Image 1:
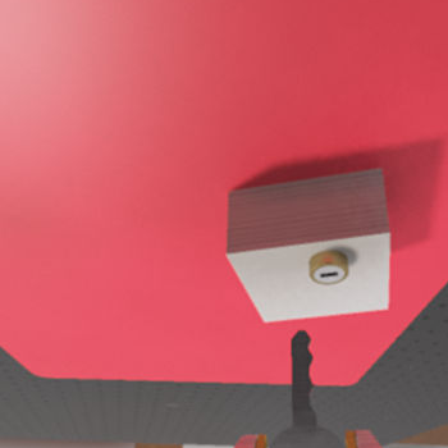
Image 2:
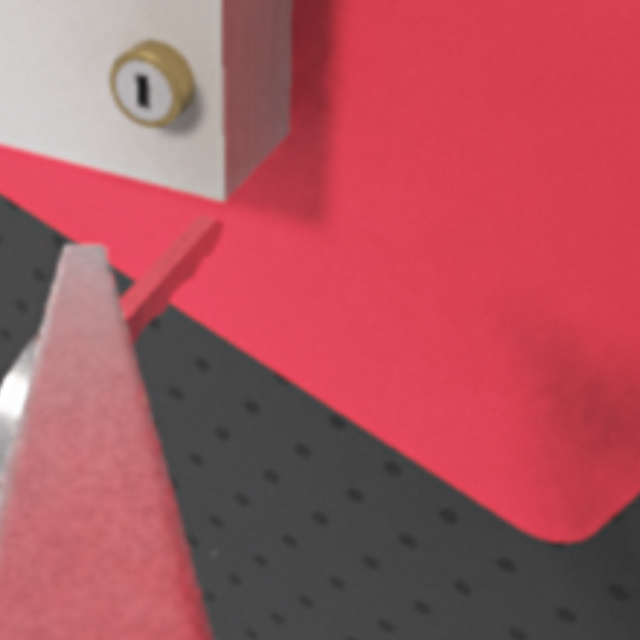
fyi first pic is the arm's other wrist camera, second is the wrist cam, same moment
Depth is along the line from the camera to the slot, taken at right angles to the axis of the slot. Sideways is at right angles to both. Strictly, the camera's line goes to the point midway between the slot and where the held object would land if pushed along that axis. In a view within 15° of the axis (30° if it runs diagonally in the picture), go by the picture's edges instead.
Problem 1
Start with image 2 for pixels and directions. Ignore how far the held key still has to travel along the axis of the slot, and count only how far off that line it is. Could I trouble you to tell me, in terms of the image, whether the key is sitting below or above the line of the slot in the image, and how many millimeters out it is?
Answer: Below, 25.3 mm
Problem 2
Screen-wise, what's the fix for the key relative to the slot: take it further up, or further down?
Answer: Take it further up on the screen.
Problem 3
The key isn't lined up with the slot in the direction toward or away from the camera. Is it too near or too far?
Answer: Too near
